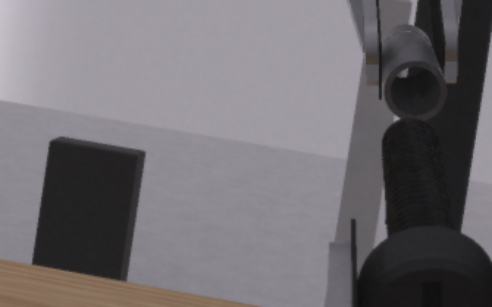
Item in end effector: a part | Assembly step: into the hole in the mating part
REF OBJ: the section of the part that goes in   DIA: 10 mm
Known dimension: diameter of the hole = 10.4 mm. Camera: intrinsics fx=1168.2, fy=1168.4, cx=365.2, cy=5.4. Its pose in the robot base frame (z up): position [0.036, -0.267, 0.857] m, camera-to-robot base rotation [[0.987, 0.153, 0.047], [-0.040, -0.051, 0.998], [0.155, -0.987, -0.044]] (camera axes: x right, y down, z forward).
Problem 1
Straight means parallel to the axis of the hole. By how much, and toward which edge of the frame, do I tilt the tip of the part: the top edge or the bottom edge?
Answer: 10° toward the bottom edge
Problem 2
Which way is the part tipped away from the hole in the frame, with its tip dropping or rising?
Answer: rising
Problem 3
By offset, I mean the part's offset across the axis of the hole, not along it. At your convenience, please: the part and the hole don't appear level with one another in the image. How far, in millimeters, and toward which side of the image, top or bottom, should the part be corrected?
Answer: Toward the bottom, 1.7 mm
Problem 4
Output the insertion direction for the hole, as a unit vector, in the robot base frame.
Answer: [0.00, 0.99, 0.12]
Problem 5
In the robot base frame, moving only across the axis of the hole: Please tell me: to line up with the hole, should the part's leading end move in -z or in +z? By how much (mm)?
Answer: 1.1 mm -z
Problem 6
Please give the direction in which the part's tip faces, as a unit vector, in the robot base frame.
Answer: [-0.02, 0.96, 0.29]
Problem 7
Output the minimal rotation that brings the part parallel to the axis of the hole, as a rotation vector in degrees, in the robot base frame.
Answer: [-10, 0, -1]
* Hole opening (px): [415, 91]
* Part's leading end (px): [410, 142]
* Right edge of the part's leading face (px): [438, 142]
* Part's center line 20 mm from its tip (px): [416, 199]
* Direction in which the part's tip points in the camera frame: [-0.02, -0.34, 0.94]
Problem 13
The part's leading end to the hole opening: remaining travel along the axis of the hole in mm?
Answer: Unclear when looking along the axis: probably 34 to 59 mm. A look from the side would settle it.
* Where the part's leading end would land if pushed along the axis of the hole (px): [397, 83]
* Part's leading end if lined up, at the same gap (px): [431, 151]
